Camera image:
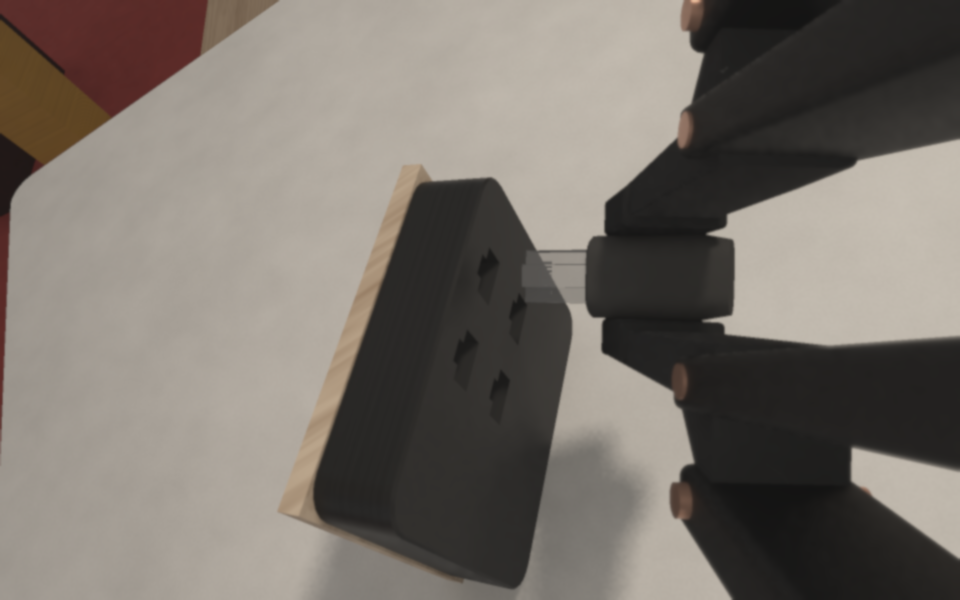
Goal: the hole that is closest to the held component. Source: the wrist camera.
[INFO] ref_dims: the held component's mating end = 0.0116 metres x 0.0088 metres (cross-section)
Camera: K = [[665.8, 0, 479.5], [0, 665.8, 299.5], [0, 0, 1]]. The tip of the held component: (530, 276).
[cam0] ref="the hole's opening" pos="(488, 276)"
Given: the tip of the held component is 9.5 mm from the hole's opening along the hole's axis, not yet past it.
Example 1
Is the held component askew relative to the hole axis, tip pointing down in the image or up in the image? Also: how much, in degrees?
0.0°
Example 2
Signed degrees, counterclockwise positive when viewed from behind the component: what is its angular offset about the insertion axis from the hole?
+28.5
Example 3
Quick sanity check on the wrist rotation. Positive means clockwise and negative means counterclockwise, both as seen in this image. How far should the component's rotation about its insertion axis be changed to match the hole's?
28.5°
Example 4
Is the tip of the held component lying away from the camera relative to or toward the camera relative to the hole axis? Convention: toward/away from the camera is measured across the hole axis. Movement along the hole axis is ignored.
Away
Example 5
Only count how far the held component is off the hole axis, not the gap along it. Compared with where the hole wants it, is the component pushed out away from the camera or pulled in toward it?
Pushed out
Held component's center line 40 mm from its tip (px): (713, 277)
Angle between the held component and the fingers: 63.3°
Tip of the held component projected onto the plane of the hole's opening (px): (492, 276)
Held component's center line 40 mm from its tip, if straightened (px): (713, 277)
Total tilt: 0.0°
